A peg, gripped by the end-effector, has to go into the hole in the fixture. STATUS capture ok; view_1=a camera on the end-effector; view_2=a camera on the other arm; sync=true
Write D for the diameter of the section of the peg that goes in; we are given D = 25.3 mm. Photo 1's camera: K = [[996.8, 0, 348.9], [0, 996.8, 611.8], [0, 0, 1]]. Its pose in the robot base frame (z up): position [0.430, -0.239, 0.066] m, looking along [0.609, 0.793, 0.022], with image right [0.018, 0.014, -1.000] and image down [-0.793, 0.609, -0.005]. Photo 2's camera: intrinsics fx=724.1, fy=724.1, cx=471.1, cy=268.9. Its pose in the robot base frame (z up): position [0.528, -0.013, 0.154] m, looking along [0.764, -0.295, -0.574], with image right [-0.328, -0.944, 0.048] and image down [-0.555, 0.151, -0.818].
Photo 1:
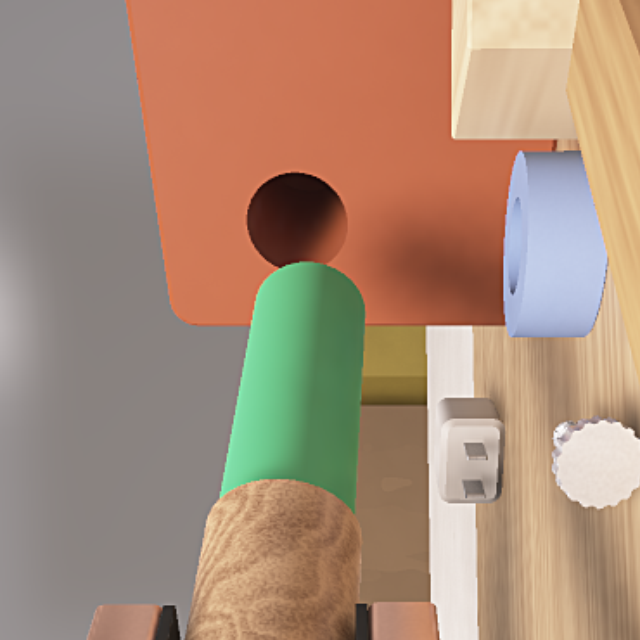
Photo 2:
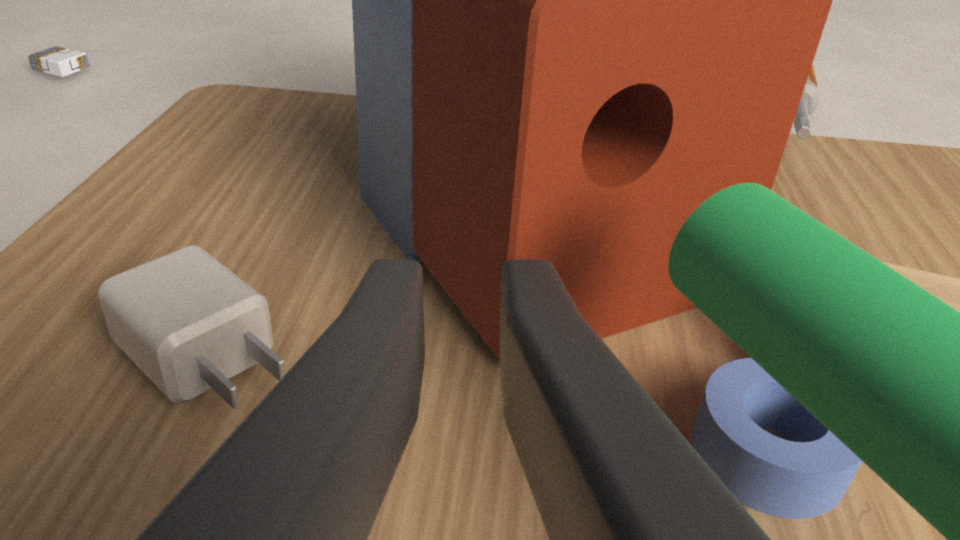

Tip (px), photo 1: [310, 312]
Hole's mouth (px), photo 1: [297, 223]
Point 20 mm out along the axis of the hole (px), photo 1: [292, 259]
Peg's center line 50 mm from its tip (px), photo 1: [293, 457]
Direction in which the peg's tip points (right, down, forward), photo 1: [0.04, -0.76, 0.65]
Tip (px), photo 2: [724, 242]
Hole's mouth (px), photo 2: [628, 137]
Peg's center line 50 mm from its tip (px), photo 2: [954, 421]
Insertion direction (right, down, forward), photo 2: [-0.46, -0.53, 0.72]
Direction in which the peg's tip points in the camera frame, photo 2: [-0.38, -0.53, 0.76]
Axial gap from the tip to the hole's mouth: 0.0375 m
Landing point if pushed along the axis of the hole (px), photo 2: [609, 160]
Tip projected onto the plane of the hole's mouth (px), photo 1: [317, 241]
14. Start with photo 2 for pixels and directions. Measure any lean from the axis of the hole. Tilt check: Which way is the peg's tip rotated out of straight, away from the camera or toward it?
The tip is rotated 5° away from the camera.
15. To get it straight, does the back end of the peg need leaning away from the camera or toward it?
Away from the camera
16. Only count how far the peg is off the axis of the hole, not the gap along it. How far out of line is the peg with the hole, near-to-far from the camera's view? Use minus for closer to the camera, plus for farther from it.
-0.9 mm
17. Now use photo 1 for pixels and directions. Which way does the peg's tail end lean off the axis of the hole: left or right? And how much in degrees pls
0°
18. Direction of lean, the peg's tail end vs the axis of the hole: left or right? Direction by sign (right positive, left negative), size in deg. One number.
0
